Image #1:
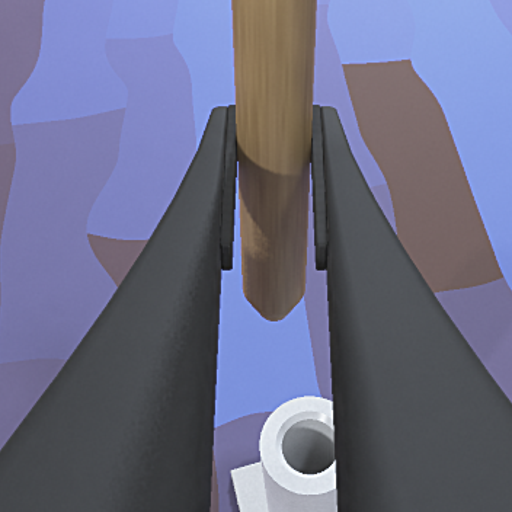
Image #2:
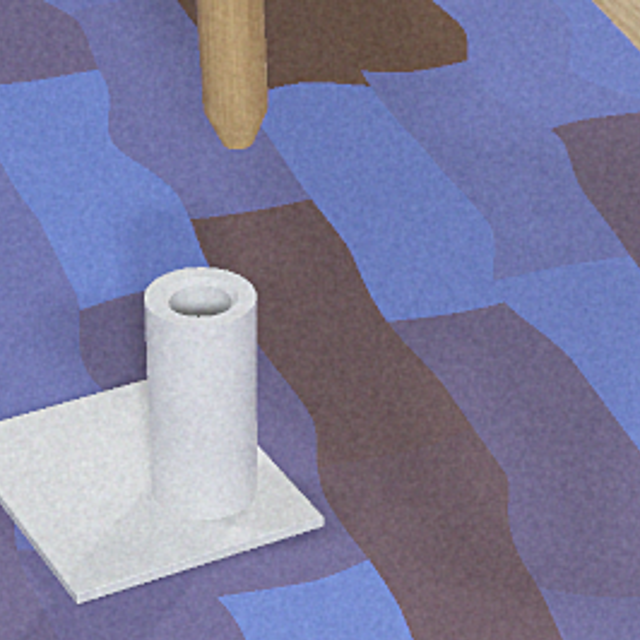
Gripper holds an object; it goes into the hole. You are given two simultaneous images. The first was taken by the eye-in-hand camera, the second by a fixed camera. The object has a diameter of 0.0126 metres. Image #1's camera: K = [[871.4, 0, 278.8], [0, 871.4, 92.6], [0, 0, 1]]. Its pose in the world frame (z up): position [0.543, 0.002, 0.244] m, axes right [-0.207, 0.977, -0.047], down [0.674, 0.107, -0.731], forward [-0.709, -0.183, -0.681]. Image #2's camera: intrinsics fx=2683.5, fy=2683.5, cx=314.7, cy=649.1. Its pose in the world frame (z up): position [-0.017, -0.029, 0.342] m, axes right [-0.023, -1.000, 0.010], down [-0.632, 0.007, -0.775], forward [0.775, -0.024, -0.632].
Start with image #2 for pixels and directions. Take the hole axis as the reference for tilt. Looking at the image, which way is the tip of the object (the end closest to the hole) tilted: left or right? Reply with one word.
right

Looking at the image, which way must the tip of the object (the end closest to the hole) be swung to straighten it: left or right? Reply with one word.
left

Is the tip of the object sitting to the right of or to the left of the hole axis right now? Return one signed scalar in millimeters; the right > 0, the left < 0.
7.9

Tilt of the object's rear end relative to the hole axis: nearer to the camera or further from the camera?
Nearer

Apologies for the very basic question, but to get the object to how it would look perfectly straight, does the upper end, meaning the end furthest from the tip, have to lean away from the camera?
Yes

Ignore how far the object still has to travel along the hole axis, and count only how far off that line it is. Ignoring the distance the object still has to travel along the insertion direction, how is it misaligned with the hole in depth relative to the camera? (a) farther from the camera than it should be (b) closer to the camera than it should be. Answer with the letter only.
b

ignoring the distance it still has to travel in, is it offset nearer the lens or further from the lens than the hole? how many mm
nearer the lens, 8.3 mm
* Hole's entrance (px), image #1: (309, 443)
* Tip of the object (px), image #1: (274, 308)
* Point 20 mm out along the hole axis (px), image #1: (307, 400)
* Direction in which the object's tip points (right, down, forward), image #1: [0.00, 0.75, 0.66]
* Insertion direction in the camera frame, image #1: [0.05, 0.73, 0.68]
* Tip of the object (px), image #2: (237, 141)
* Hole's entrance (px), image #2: (200, 296)
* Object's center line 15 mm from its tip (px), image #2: (233, 72)
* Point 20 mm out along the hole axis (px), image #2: (198, 210)
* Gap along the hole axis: 39.9 mm
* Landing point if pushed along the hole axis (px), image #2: (239, 317)
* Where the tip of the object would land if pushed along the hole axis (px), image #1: (282, 404)

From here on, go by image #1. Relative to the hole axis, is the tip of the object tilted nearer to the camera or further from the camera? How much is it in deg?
Nearer, 2 deg

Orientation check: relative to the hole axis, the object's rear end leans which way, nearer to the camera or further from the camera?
Further
